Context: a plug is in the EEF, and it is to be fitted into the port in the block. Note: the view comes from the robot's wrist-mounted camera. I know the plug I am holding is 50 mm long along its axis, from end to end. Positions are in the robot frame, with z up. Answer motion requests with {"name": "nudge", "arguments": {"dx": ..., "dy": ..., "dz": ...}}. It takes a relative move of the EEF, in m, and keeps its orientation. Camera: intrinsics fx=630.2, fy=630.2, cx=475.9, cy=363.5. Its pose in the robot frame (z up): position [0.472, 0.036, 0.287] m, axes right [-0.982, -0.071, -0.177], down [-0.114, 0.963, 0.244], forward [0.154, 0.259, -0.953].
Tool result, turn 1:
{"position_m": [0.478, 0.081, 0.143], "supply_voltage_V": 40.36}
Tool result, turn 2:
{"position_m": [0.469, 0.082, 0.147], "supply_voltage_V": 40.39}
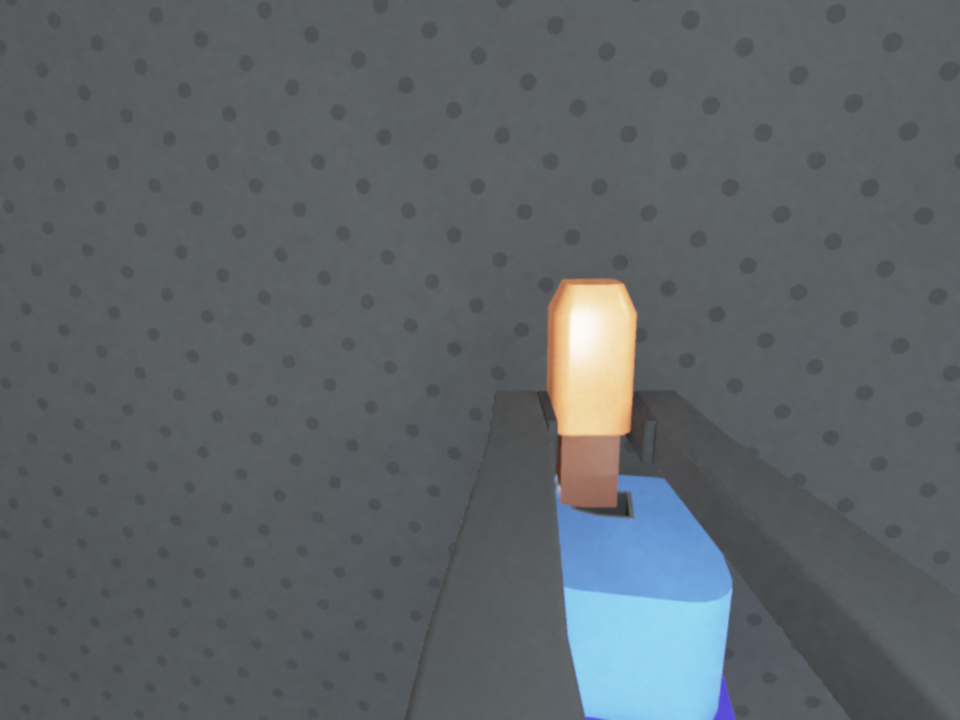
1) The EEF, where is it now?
[0.469, 0.082, 0.147]
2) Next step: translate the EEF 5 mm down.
{"name": "nudge", "arguments": {"dx": 0.000, "dy": 0.000, "dz": -0.005}}
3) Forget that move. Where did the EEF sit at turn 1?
[0.478, 0.081, 0.143]
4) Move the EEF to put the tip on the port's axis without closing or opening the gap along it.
{"name": "nudge", "arguments": {"dx": -0.004, "dy": 0.000, "dz": -0.008}}
